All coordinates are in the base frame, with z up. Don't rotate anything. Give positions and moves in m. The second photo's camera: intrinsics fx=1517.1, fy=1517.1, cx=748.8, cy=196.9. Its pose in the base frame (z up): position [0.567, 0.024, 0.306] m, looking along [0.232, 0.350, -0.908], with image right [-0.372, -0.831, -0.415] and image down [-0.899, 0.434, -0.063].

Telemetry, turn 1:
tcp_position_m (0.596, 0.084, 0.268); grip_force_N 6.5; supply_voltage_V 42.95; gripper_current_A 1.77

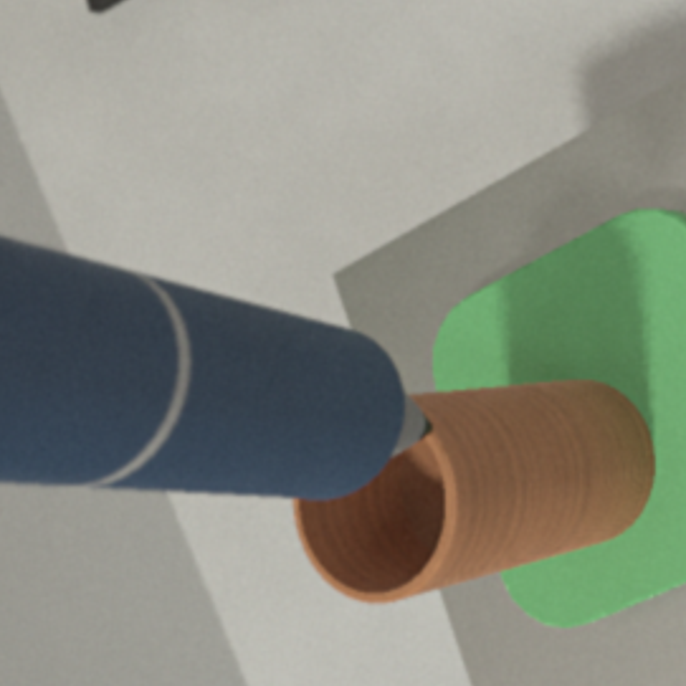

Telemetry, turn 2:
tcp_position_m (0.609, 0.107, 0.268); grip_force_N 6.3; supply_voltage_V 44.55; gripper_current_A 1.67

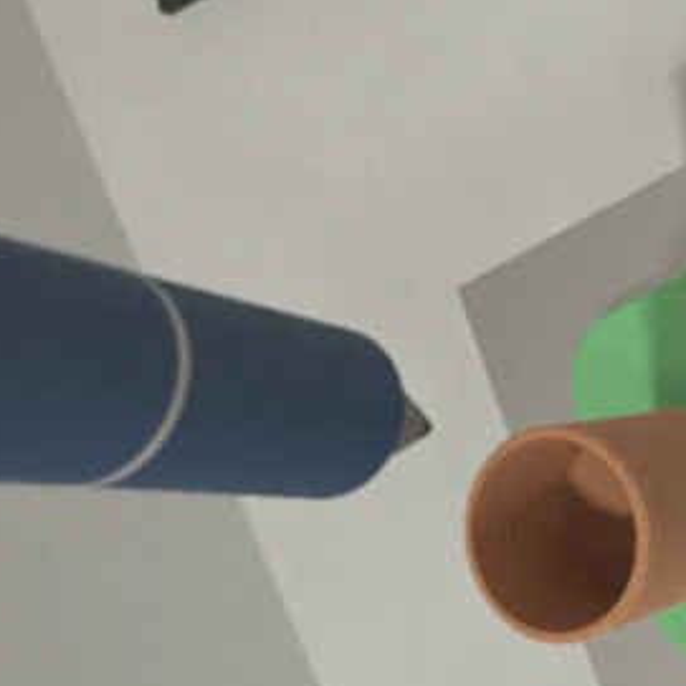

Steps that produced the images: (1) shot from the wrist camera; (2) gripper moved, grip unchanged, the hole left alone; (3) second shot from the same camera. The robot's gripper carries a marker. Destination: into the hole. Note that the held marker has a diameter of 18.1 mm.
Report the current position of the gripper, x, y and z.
(0.609, 0.107, 0.268)
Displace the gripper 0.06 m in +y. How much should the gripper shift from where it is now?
(0.000, 0.060, 0.000)
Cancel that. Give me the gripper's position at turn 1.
(0.596, 0.084, 0.268)
